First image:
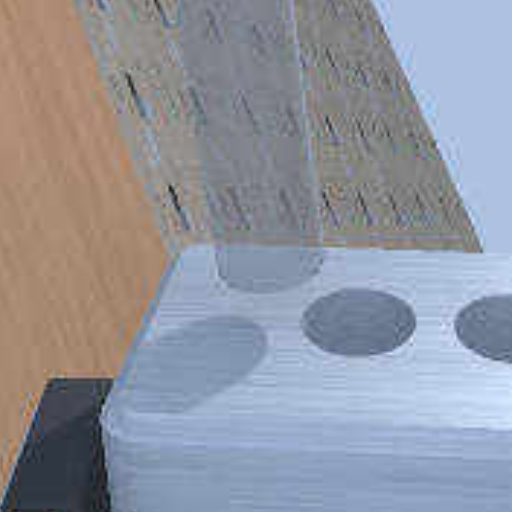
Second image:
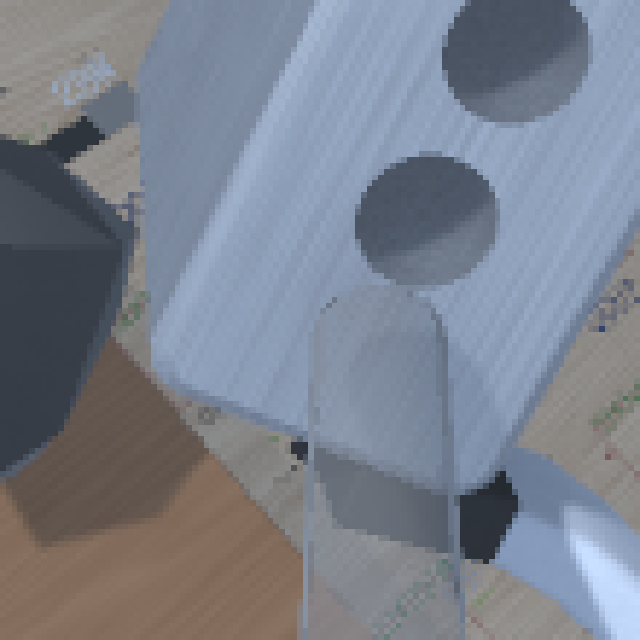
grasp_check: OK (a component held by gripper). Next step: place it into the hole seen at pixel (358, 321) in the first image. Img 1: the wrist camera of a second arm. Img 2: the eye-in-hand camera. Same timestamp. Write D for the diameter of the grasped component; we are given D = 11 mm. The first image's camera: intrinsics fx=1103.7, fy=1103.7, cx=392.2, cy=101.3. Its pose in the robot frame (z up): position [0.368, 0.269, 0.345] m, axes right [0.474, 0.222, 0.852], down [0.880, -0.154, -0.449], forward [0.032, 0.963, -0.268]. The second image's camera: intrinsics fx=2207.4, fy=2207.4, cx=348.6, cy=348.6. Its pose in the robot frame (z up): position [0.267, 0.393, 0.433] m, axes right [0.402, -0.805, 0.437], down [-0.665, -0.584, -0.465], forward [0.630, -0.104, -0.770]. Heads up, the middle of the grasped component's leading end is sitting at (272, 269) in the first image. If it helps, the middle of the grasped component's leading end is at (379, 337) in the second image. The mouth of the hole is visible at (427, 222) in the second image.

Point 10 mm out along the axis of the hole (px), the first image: (358, 238)
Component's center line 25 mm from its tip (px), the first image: (238, 36)
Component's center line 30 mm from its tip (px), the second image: (382, 551)
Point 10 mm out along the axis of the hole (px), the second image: (444, 272)
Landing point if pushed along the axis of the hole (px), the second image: (371, 309)
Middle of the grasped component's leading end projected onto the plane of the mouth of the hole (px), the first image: (274, 313)
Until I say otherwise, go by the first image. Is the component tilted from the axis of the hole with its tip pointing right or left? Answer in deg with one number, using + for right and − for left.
5
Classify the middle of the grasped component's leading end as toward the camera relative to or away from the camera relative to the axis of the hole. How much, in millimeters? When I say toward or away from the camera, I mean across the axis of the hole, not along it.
Away, 2 mm
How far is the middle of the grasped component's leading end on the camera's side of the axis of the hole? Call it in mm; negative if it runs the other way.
-2
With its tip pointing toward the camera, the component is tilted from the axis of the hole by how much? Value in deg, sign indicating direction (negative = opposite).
5
